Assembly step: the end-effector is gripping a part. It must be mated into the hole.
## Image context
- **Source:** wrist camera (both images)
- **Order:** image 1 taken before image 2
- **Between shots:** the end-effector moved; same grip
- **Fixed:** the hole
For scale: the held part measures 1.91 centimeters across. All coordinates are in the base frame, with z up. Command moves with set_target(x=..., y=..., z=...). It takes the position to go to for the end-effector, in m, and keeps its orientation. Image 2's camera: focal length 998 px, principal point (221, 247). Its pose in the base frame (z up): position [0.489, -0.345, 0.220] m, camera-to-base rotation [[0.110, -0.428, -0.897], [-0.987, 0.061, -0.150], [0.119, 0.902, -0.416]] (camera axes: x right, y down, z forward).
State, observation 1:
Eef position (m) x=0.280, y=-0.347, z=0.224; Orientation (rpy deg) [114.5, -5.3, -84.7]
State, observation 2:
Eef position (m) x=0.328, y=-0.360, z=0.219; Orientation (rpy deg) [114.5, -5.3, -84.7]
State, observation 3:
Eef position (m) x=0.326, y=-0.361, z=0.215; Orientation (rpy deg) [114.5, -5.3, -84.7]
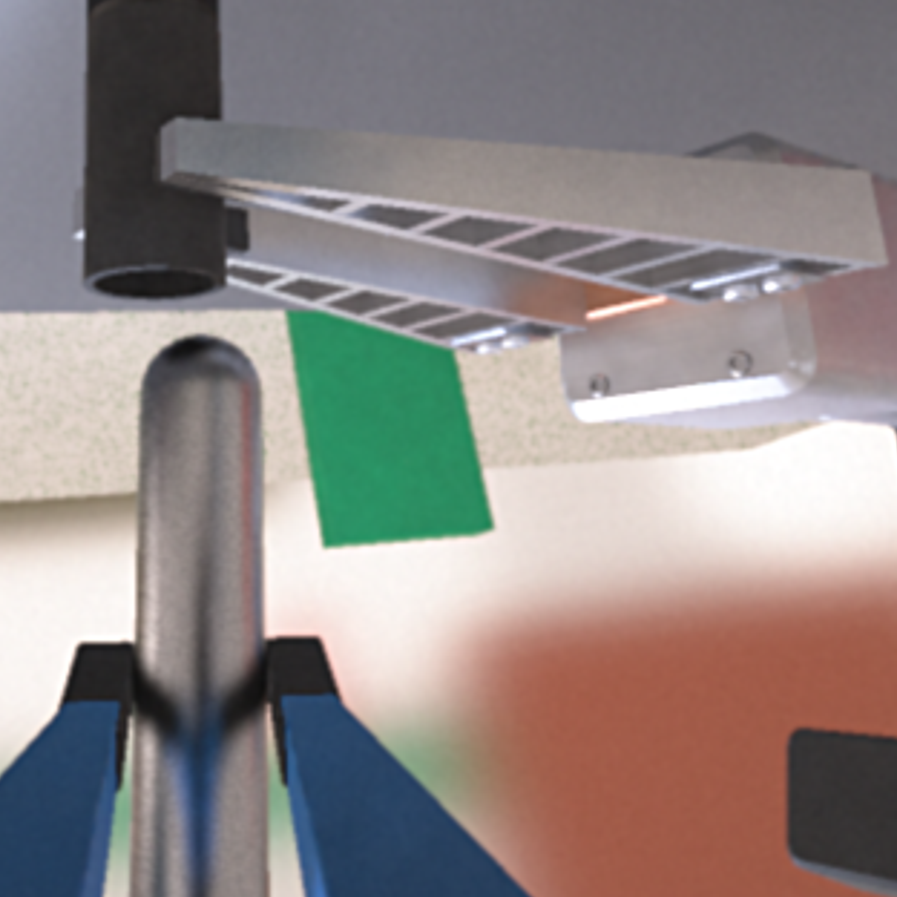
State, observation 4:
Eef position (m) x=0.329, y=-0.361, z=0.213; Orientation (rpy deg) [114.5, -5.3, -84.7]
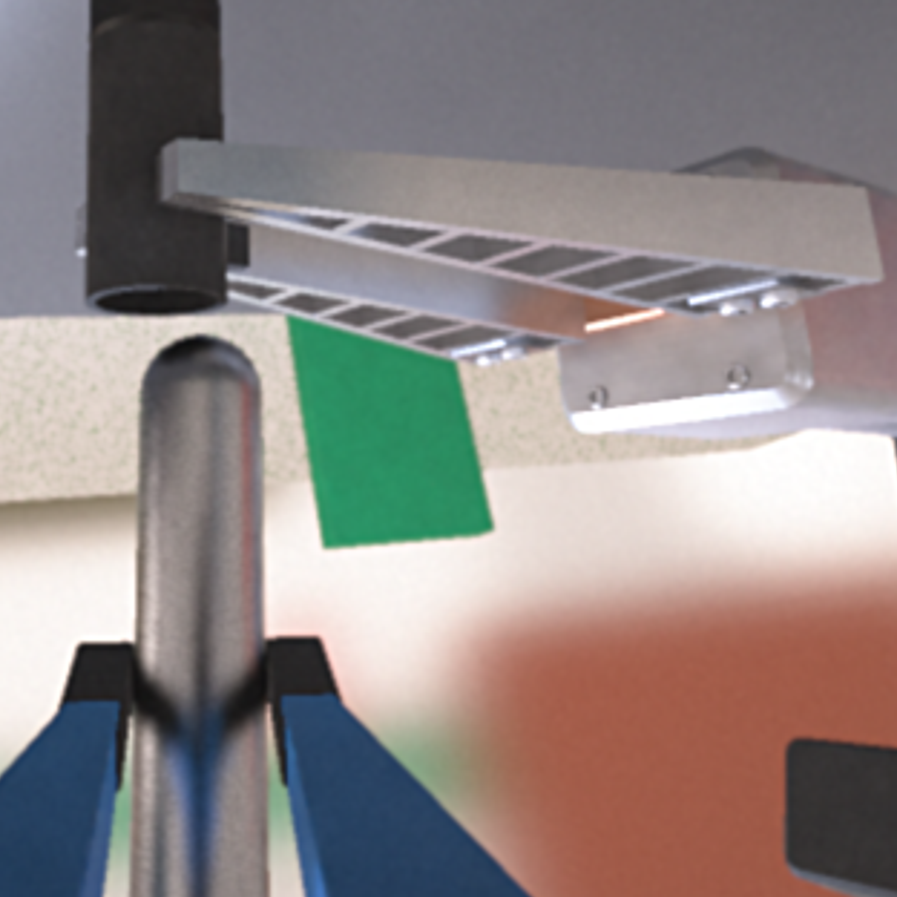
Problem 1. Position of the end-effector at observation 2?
x=0.328, y=-0.360, z=0.219
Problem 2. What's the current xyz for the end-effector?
x=0.329, y=-0.361, z=0.213
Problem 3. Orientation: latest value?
[114.5, -5.3, -84.7]
